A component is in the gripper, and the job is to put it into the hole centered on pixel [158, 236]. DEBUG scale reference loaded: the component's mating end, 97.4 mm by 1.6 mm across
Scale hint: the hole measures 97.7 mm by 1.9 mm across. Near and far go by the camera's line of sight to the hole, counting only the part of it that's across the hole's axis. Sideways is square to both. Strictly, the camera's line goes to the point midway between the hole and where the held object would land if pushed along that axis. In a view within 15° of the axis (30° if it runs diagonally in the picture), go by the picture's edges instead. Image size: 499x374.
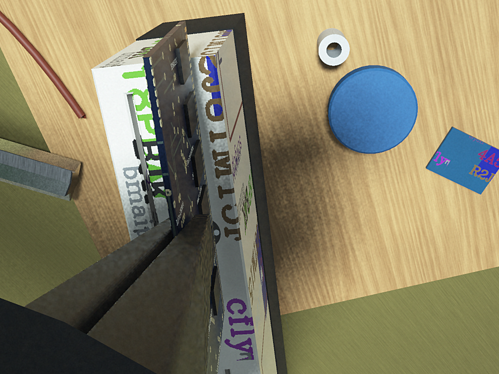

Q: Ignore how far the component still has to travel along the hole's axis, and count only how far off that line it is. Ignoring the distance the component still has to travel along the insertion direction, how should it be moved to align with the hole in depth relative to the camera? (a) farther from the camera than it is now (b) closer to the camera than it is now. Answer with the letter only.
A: a

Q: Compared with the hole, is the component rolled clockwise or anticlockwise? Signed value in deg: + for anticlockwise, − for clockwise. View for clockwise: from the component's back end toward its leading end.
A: -2

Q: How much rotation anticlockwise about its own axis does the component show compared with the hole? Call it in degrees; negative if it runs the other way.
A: -2

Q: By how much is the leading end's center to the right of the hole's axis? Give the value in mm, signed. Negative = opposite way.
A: 7.0

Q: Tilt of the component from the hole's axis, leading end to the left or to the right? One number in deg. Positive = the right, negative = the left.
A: -2

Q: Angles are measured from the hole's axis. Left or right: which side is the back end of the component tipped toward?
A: Right

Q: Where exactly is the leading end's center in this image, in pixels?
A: (204, 181)

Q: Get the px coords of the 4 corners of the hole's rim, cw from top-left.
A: (127, 102), (133, 101), (184, 347), (178, 348)

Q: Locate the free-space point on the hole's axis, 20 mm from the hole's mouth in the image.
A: (144, 267)

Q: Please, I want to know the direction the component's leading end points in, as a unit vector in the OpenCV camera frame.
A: [0.03, -0.41, 0.91]

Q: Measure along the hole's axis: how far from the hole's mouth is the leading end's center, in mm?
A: 3.7 mm

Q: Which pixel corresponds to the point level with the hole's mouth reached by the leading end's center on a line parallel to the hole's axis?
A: (206, 177)

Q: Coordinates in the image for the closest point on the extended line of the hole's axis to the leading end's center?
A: (155, 241)
